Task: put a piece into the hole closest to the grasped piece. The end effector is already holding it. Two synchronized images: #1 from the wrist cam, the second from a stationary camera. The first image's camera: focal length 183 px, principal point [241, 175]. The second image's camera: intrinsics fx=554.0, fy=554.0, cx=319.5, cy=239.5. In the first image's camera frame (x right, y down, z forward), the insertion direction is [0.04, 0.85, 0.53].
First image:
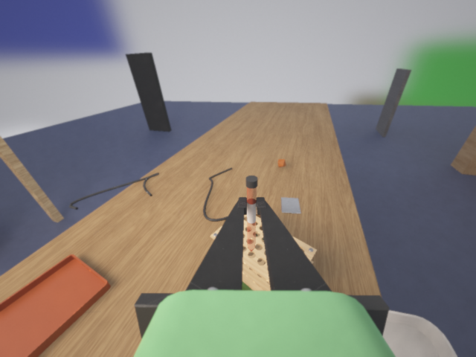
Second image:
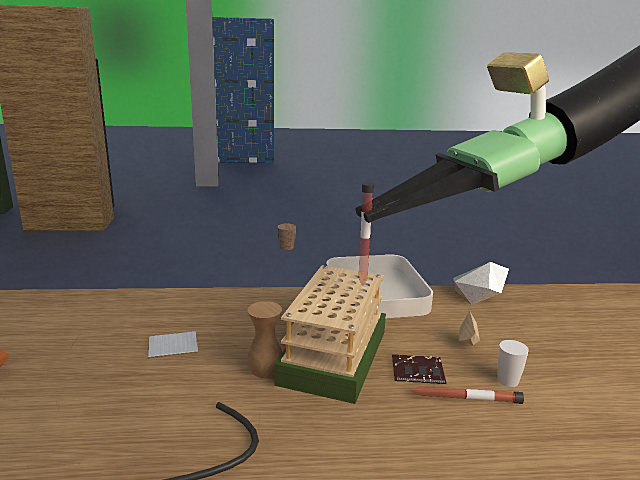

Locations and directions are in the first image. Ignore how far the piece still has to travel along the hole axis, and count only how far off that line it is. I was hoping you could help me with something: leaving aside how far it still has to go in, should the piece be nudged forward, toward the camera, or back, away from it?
back
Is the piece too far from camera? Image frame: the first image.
No
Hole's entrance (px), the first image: [251, 254]
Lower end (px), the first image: [251, 250]
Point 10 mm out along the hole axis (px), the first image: [251, 249]
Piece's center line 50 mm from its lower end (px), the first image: [251, 221]
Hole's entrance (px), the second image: [358, 297]
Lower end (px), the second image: [362, 285]
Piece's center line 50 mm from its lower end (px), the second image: [365, 238]
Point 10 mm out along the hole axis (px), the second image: [358, 288]
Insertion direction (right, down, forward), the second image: [-0.03, 0.93, 0.37]
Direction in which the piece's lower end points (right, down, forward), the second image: [-0.02, 0.93, 0.36]
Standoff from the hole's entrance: 13 mm
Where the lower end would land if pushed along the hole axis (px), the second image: [361, 297]
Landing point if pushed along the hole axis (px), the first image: [251, 257]
